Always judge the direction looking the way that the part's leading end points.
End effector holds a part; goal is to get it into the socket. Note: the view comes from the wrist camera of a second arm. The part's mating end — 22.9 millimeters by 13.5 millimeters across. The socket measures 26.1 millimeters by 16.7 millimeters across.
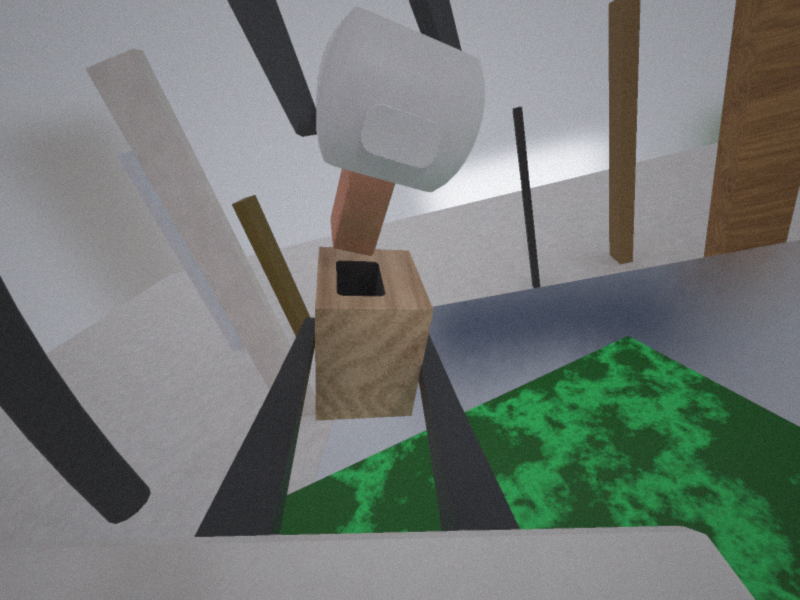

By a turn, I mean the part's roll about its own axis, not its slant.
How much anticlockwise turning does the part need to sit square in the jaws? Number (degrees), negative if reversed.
+23
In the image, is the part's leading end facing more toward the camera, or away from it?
away
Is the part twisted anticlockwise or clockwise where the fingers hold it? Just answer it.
clockwise
